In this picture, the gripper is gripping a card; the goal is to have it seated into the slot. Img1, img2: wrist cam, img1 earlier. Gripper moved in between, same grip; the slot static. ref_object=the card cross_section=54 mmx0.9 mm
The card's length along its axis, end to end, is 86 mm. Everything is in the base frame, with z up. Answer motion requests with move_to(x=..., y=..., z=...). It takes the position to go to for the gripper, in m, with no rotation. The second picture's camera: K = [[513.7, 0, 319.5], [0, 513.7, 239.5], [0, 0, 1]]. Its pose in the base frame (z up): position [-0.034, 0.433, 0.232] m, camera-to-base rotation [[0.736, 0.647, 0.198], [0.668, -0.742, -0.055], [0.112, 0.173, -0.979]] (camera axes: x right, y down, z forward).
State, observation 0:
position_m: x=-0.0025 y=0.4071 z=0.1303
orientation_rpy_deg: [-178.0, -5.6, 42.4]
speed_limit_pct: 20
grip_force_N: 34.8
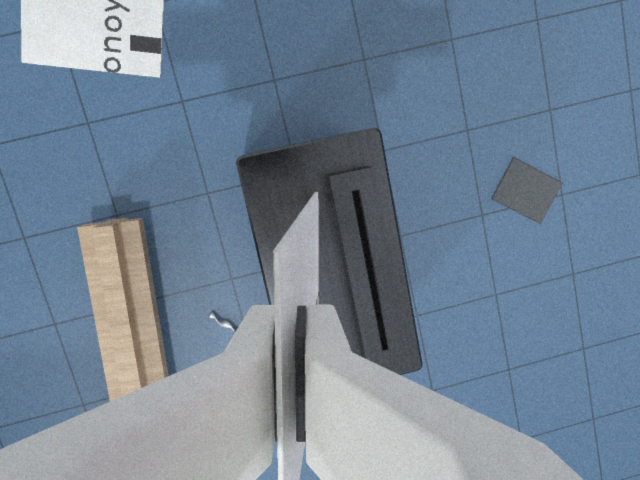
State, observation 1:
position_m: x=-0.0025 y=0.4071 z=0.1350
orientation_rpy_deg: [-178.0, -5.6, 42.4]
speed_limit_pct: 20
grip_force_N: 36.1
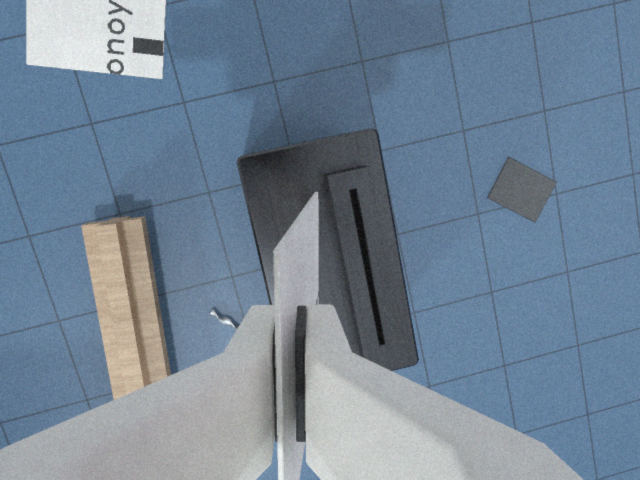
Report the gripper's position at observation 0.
x=-0.0025 y=0.4071 z=0.1303
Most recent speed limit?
20%
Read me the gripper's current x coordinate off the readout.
-0.0025 m
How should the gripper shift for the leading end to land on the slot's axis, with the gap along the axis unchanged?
move_to(x=0.0110, y=0.4192, z=0.1350)
